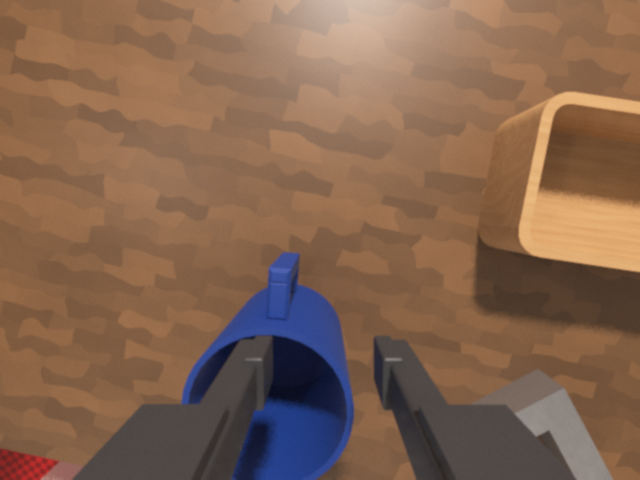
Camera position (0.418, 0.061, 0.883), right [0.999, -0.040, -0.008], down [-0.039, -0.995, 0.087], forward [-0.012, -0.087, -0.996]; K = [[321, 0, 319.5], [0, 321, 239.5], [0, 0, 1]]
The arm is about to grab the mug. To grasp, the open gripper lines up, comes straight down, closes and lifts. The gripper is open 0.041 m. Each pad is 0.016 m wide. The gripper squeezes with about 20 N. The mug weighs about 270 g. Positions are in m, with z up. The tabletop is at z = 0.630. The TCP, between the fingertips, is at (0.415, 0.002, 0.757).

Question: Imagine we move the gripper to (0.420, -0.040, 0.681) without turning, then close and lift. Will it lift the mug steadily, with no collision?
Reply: Yes.

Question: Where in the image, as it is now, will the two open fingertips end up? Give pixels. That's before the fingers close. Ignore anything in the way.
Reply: (301, 366) and (363, 366)

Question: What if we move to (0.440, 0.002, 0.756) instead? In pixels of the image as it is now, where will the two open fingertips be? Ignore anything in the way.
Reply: (332, 354) and (432, 354)

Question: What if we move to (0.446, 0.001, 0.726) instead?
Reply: (342, 329) and (424, 329)

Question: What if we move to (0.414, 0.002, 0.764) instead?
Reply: (266, 366) and (372, 366)

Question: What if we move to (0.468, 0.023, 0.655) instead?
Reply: (365, 261) and (423, 261)

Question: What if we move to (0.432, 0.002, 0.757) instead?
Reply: (312, 355) and (413, 355)

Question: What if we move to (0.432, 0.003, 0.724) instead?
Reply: (315, 324) and (396, 324)

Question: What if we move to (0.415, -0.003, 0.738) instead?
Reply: (279, 349) and (367, 349)

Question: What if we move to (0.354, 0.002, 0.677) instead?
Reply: (198, 305) and (261, 305)
